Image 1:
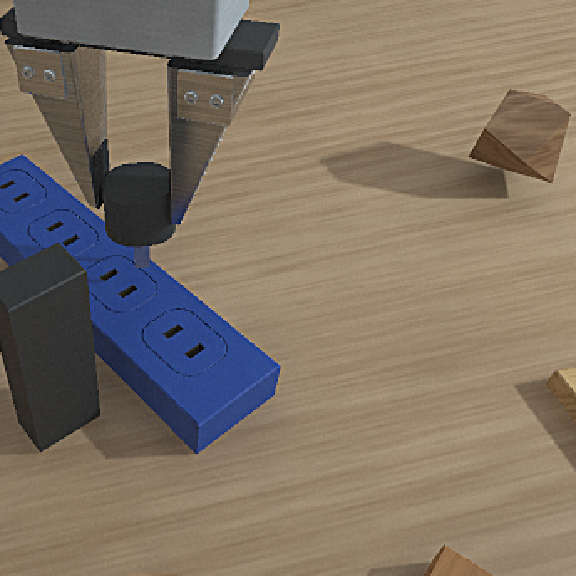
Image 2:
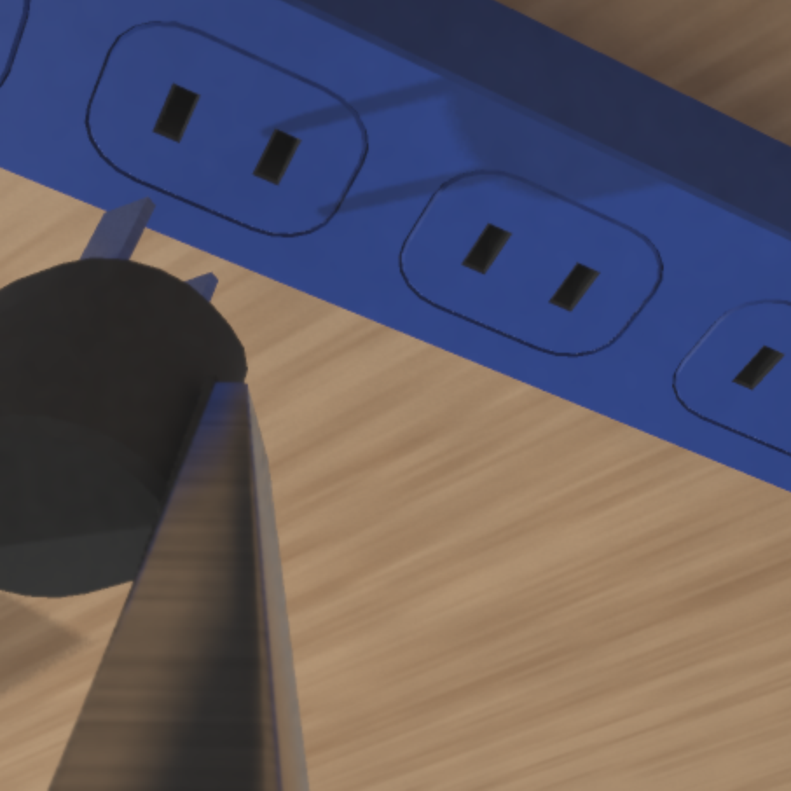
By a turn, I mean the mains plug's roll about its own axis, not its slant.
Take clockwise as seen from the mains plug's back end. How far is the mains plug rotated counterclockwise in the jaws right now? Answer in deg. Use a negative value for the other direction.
24

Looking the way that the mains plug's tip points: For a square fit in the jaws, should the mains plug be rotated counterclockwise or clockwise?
Clockwise

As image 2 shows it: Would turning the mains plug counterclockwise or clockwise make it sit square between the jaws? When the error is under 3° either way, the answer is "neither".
Clockwise
